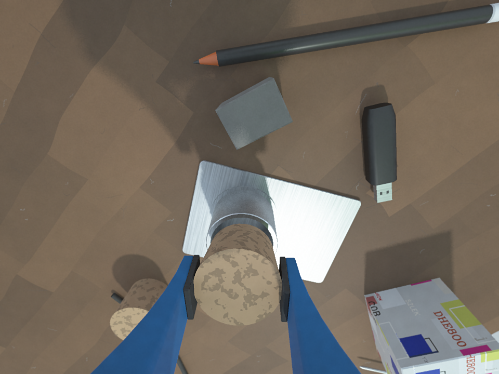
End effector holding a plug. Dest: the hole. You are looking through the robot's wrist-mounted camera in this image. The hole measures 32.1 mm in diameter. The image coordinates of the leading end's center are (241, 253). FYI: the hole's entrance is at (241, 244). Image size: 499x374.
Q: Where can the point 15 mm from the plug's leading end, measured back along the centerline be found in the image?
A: (239, 271)
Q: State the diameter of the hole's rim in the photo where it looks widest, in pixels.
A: 63
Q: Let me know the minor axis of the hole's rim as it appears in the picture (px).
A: 52
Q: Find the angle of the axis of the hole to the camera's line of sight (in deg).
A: 36.4
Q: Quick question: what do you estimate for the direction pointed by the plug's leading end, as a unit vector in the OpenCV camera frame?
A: [0.03, -0.27, 0.96]
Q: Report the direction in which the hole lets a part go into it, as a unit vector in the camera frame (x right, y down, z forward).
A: [0.01, -0.40, 0.92]
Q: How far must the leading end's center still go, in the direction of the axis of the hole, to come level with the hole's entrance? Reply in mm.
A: 9.7 mm
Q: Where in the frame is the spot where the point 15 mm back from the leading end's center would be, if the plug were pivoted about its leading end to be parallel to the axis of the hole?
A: (240, 275)
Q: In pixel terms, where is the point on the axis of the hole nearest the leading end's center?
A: (241, 257)
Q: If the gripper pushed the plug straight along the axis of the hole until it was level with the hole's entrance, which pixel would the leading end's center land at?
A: (242, 241)
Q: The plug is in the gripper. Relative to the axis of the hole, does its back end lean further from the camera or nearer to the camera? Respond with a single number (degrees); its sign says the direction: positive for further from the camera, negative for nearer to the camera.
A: -8.3
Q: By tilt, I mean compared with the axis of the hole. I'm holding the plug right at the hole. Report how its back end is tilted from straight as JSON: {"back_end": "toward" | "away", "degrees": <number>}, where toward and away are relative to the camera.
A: {"back_end": "toward", "degrees": 8.3}
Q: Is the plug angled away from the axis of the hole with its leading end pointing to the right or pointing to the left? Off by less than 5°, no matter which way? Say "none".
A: none
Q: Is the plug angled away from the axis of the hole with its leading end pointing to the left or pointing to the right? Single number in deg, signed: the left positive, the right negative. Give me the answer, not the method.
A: -1.4
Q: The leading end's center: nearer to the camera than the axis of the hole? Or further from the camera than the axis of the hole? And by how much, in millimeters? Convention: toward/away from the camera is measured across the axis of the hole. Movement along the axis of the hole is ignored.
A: 2.3 mm nearer
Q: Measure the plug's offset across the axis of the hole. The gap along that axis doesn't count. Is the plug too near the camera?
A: Yes
